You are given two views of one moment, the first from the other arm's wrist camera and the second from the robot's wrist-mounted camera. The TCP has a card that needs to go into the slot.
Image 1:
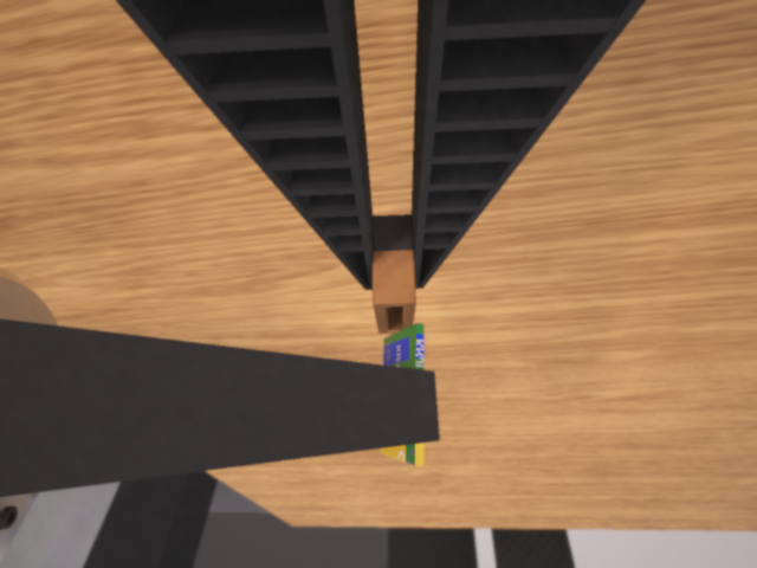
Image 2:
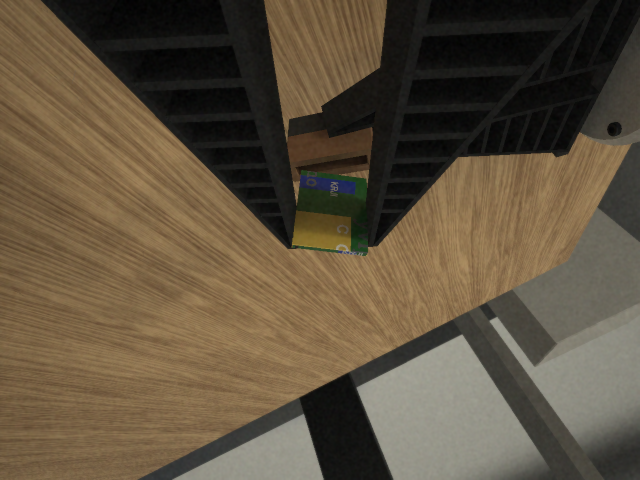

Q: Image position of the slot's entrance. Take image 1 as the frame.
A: (395, 320)
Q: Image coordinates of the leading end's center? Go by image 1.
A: (402, 331)
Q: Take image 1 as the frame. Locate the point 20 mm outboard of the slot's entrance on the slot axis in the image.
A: (397, 395)
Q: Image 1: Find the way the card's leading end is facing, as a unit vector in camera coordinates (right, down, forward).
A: [0.04, -0.95, 0.30]
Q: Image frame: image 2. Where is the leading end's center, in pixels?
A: (333, 175)
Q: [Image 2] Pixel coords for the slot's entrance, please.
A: (331, 166)
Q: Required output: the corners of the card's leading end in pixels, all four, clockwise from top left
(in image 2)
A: (301, 169), (366, 178), (365, 182), (300, 173)
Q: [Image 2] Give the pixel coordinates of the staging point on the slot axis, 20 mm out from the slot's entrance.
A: (331, 210)
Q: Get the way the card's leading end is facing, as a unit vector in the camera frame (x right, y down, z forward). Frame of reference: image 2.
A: [0.06, -0.84, 0.54]
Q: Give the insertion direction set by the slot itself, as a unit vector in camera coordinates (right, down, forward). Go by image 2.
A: [0.01, -0.86, 0.51]
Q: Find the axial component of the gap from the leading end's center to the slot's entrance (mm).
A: 3 mm
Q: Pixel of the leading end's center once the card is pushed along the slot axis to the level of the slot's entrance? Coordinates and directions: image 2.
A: (333, 169)
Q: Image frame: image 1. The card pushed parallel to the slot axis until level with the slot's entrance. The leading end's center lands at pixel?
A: (401, 319)
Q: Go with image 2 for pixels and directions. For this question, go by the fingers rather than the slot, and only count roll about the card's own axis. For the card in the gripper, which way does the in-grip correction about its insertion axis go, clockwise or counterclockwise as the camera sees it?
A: counterclockwise
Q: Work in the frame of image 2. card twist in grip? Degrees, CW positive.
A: +9°
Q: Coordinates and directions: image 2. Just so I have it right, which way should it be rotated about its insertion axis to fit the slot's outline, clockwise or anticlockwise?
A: Anticlockwise
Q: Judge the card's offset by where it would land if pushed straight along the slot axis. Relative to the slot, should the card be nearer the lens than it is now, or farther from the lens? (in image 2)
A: Nearer
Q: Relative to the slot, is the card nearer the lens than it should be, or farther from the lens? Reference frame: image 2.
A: Farther
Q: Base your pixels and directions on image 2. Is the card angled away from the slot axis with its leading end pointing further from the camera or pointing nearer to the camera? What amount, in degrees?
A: Further, 2°
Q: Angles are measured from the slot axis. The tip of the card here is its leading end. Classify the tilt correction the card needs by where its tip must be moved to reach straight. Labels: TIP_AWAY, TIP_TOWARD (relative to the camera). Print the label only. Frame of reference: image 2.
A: TIP_TOWARD
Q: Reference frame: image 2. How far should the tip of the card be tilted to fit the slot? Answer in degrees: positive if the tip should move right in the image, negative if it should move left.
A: -3°
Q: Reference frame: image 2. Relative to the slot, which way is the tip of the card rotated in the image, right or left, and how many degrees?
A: Right, 3 degrees
